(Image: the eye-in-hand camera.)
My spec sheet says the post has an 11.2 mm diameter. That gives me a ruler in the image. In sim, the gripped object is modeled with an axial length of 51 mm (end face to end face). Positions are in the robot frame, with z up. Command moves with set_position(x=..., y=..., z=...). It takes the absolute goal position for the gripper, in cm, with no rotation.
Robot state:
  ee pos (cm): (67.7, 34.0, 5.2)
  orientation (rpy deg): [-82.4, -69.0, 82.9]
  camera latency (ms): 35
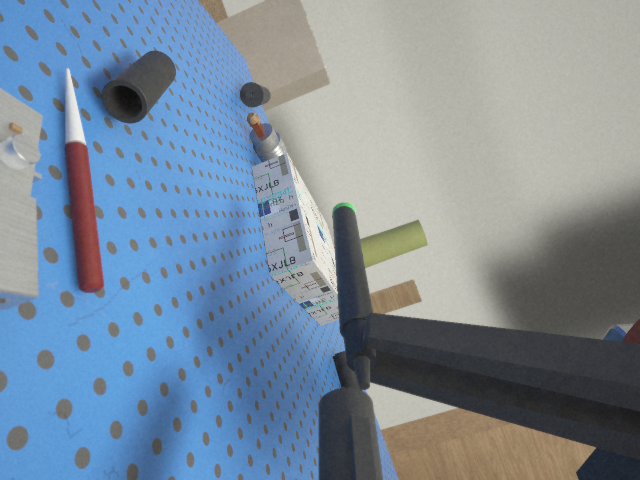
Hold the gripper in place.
set_position(x=67.7, y=34.0, z=5.2)
